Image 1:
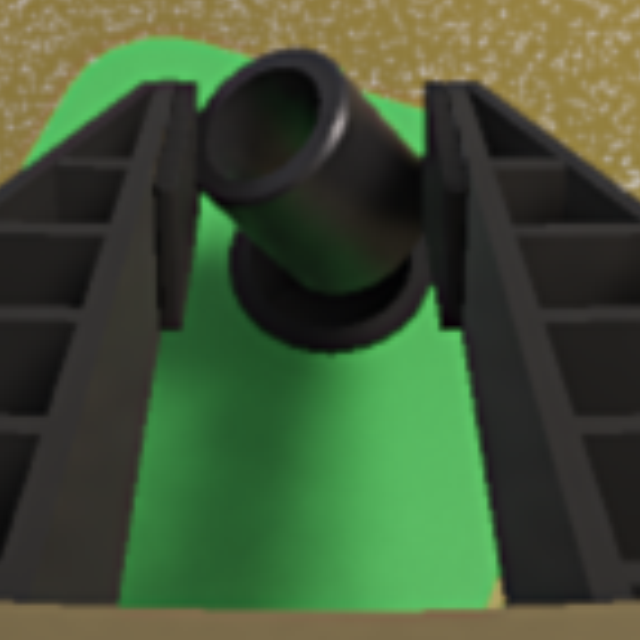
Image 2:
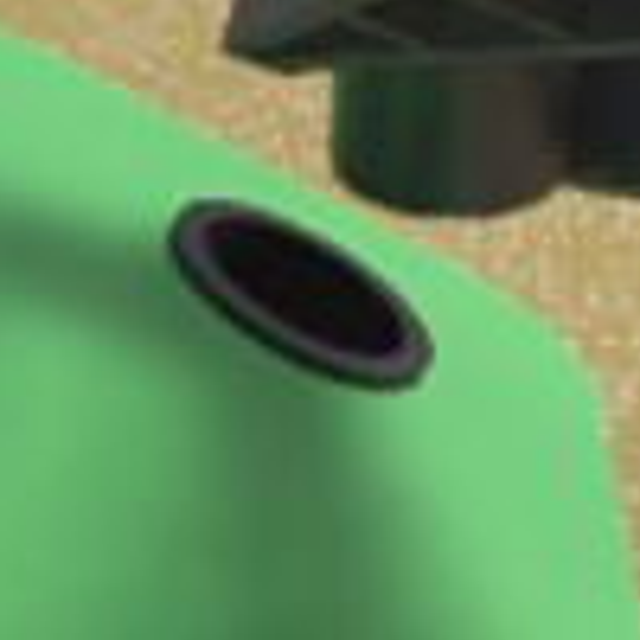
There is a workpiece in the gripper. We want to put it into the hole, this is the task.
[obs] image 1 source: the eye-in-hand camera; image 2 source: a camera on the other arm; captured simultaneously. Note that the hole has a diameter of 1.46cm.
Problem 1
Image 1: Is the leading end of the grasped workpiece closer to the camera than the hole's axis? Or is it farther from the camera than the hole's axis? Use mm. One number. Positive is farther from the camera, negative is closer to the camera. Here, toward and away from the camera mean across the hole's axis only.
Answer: -3
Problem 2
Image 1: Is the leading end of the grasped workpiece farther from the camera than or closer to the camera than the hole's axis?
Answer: Closer
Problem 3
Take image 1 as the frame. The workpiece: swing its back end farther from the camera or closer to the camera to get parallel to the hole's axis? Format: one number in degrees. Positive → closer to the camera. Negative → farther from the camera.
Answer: 0.1
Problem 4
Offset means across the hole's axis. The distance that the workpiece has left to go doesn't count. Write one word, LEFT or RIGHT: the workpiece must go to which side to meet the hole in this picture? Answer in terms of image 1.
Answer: LEFT
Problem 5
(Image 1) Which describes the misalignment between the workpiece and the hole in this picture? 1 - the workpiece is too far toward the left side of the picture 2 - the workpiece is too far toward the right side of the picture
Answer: 2
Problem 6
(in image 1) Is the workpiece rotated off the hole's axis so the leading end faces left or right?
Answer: Right
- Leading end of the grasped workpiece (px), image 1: (355, 214)
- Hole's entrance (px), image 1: (331, 257)
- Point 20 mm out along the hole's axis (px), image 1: (333, 128)
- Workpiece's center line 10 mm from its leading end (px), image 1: (293, 153)
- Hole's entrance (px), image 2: (306, 285)
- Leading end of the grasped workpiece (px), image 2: (448, 158)
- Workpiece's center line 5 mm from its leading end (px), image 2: (450, 84)
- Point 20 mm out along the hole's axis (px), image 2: (469, 16)
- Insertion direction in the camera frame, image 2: [-0.48, 0.81, 0.34]
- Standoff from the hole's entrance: 12 mm
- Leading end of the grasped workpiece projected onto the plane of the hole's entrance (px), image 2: (346, 322)
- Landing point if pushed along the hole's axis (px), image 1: (352, 288)
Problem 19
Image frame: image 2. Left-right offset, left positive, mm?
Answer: -3 mm
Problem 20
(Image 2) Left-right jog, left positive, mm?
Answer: 3 mm
